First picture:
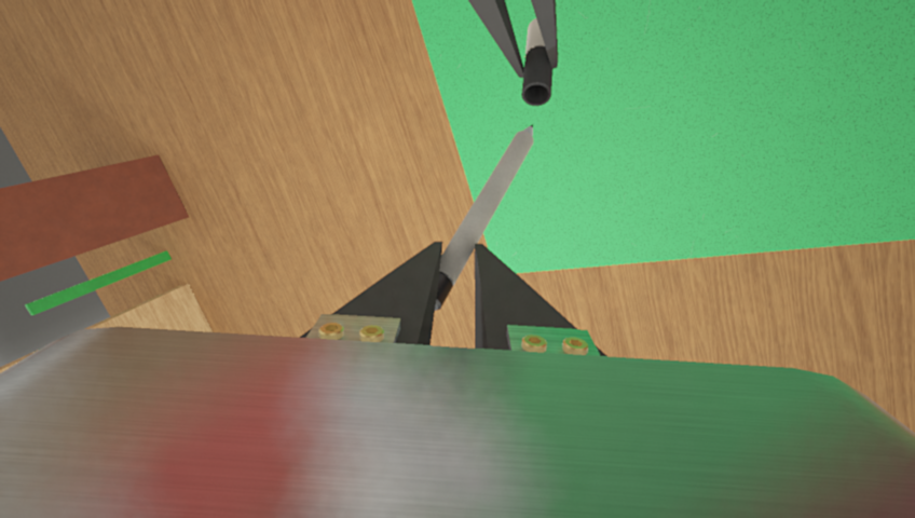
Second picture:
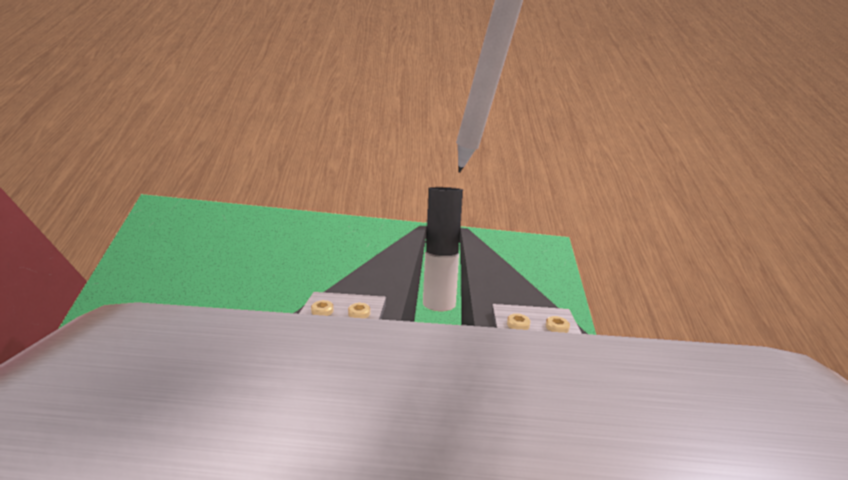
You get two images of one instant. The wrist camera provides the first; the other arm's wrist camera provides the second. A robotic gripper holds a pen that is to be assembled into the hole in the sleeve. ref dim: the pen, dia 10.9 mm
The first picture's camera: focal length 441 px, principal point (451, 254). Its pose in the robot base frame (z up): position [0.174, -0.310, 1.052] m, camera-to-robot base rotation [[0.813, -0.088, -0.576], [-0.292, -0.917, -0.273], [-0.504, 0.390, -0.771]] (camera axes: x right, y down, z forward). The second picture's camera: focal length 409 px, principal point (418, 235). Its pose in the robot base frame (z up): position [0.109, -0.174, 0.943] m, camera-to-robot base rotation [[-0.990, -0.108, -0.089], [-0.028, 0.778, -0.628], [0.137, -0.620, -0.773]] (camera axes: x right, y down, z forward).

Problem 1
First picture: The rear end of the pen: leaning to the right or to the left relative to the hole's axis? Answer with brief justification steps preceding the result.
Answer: Leading end at (532, 125)
50 mm back along its center line: (500, 180)
If it were straight, that would be at (526, 196)
The difference has a component of 27.2 px to the left
At about 2.0 px/mm, that's 27.2 / 2.0 = 13.6 mm
Its rear end leans asin(13.6 / 50) = 16° that way, so its leading end points to the right
=> left

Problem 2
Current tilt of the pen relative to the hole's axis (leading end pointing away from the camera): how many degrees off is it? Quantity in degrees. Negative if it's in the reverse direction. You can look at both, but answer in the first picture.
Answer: 10

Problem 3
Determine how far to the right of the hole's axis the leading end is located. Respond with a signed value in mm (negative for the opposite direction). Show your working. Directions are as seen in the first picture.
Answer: Leading end at (532, 125), hole at (536, 94)
Gap along the axis ≈ 6.6 mm
Pushed straight in, it lands at (533, 116)
Its miss has a component of 1.6 px to the left
Scale that way ≈ 1.83 px/mm
Offset = 1.6 / 1.83 = 0.9 mm
=> -0.9

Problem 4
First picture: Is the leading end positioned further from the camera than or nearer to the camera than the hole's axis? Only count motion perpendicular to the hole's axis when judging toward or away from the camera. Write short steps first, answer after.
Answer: The first picture: leading end at (532, 125), hole at (536, 94)
The second picture: leading end at (459, 172), hole at (445, 188)
Let g be the gap along the axis, d the offset away from the first picture's camera, and s the offset to the right in the first picture
s ≈ -0.9 mm
In the first picture it looks 16.3 mm out along the axis: 0.65 g + 0.76 d = 16.3
In the second picture it looks 8.2 mm out along the axis: 0.99 g + 0.1 d + 0.04 s = 8.2
Solving: g = 6.7 mm, d = 15.7 mm
=> further

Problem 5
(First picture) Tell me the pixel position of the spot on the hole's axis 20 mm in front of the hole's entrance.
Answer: (534, 121)

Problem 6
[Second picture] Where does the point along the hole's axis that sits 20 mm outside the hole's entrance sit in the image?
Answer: (448, 144)

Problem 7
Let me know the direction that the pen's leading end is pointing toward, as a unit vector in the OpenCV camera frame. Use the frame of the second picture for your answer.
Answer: [-0.22, 0.86, 0.47]

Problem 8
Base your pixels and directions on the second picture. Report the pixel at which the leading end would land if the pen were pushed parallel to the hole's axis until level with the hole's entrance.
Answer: (458, 186)
